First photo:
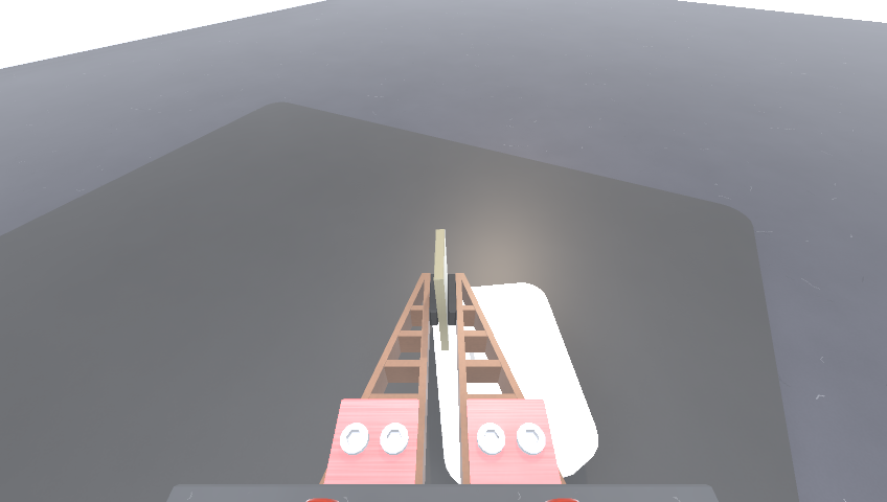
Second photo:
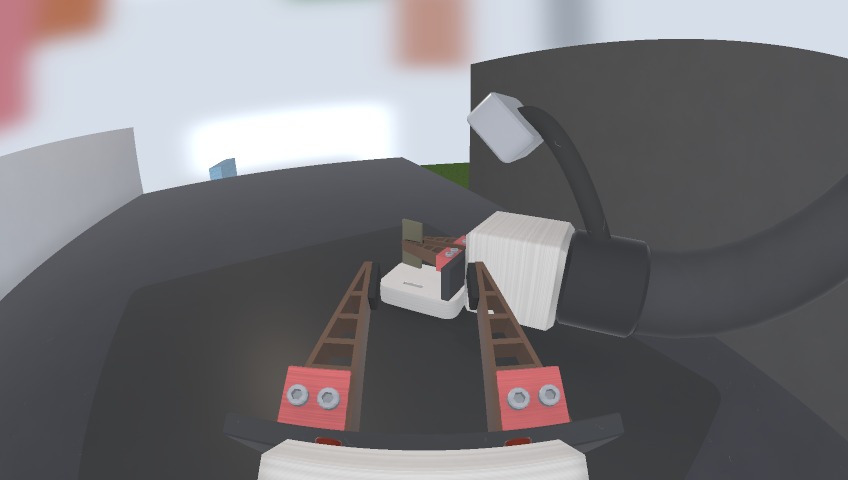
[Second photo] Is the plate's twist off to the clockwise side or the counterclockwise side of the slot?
clockwise
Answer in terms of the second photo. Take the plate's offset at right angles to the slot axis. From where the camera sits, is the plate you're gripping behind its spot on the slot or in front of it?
In front
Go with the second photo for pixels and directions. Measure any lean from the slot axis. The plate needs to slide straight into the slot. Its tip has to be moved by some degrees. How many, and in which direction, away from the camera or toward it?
3 degrees, toward the camera.
